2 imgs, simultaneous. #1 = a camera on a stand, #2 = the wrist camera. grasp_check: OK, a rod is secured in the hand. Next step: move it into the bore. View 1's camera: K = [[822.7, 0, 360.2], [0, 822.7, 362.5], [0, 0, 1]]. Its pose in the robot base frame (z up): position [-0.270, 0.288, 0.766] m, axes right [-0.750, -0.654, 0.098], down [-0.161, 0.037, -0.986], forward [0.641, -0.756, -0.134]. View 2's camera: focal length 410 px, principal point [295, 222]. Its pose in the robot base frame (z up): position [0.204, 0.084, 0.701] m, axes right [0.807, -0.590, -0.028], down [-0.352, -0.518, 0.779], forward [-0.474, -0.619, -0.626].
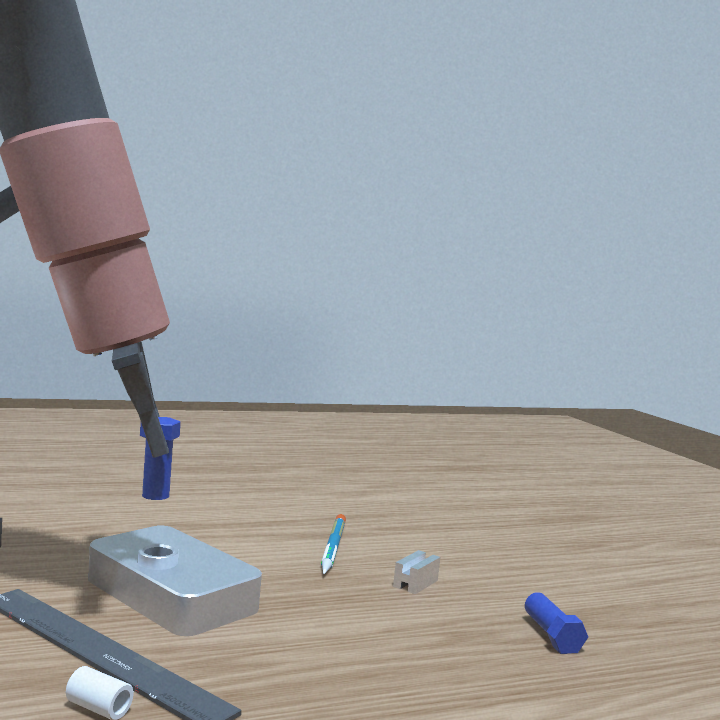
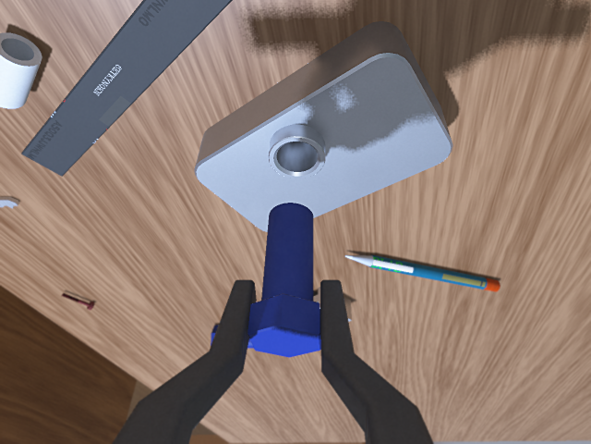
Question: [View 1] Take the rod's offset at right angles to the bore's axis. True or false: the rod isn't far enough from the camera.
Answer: True

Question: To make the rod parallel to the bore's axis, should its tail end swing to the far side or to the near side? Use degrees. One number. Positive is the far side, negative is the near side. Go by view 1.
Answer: 0.0

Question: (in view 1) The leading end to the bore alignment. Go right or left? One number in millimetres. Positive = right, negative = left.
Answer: +3.9

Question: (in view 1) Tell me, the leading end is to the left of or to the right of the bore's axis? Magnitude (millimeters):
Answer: left, 3.9 mm
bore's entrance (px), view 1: [158, 550]
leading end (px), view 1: [155, 495]
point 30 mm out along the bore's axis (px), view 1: [161, 503]
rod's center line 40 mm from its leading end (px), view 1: [160, 432]
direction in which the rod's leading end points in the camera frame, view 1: [-0.10, 0.99, 0.13]
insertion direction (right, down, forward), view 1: [-0.10, 0.99, 0.13]
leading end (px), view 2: [291, 217]
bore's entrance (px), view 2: [296, 159]
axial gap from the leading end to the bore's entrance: 35.1 mm
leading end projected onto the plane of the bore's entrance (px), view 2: [294, 152]
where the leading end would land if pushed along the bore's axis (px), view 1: [152, 550]

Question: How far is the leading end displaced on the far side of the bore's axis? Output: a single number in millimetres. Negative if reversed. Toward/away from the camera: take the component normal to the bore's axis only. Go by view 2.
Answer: -3.9

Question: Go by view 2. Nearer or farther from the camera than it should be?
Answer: nearer
